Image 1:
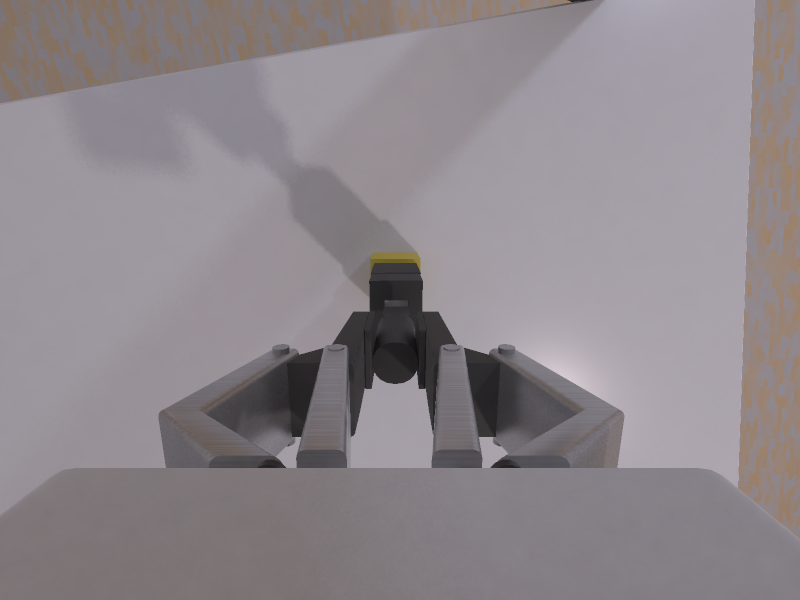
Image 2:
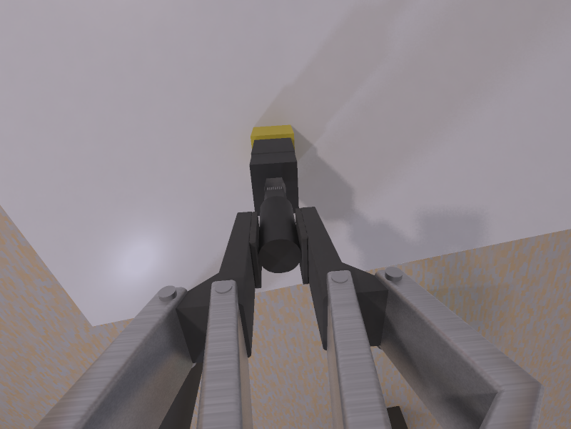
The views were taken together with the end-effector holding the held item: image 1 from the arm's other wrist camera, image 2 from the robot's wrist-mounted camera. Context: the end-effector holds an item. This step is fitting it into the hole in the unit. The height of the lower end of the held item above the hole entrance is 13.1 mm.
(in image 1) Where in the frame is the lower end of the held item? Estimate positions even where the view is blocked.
(396, 319)

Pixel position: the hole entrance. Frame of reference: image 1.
(396, 313)

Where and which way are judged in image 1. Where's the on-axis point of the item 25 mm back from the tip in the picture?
(396, 335)

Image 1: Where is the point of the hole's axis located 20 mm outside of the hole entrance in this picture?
(396, 323)

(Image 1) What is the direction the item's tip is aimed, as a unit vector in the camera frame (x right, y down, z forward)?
[0.00, -0.22, 0.98]

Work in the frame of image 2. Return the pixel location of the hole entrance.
(274, 188)

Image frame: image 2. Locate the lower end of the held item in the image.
(275, 197)

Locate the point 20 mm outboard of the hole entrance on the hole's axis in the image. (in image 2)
(275, 202)

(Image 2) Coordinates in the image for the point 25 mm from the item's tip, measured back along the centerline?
(276, 218)

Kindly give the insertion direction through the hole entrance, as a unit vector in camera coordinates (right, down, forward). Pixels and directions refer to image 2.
[-0.05, -0.45, 0.89]

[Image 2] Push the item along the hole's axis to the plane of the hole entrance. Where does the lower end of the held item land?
(275, 189)

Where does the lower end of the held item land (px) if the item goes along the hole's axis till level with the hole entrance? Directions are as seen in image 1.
(396, 312)

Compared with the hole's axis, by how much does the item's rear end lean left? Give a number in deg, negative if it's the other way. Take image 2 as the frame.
-1

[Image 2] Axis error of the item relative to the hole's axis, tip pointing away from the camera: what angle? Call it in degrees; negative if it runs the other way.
0

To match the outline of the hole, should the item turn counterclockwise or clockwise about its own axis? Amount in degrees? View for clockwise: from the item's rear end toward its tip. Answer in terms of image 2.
0 degrees

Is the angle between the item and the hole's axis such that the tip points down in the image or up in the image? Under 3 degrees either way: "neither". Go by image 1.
neither
